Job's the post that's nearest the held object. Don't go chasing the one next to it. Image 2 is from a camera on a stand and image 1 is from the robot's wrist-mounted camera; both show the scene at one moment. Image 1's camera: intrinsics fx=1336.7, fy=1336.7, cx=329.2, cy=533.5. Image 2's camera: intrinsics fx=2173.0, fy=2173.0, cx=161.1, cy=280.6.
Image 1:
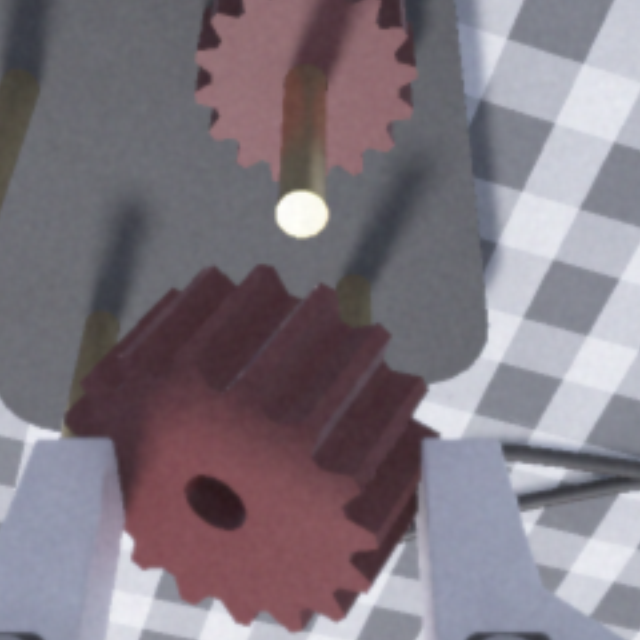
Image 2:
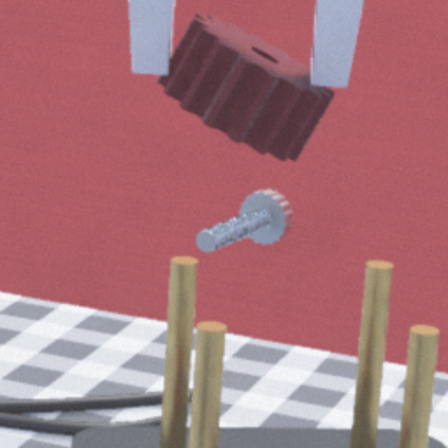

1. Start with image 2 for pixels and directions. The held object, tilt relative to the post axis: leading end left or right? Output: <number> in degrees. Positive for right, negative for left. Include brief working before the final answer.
Leading end at (227, 118)
10 mm back along its center line: (251, 77)
If it were straight, that would be at (231, 71)
The difference has a component of 20.9 px right
At about 4.83 px/mm, that's 20.9 / 4.83 = 4.3 mm
Its back end leans asin(4.3 / 10) = 25° that way, so its leading end points left
=> -25

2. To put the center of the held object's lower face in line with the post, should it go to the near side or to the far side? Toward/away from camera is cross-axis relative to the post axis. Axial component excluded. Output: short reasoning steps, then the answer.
Image 2: leading end at (227, 118), post at (211, 326)
Image 1: leading end at (289, 408), post at (301, 214)
Let g be the gap along the axis, d the offset away from image 2's camera, and s the offset to the right in image 2
s ≈ 0.4 mm
In image 2 it looks 43.3 mm out along the axis: 0.95 g + 0.32 d = 43.3
In image 1 it looks 19.2 mm out along the axis: 0.51 g + 0.86 d + 0.04 s = 19.2
Solving: g = 47.6 mm, d = -5.9 mm
=> Far side
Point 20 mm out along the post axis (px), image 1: (299, 302)
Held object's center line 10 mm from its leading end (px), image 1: (242, 467)
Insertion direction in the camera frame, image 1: [0.00, -0.70, 0.72]
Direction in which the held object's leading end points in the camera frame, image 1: [0.43, -0.64, 0.64]
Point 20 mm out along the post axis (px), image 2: (217, 238)
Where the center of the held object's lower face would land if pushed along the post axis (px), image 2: (212, 336)
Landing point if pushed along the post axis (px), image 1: (297, 170)

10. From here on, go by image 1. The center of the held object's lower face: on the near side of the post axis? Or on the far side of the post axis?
Near side
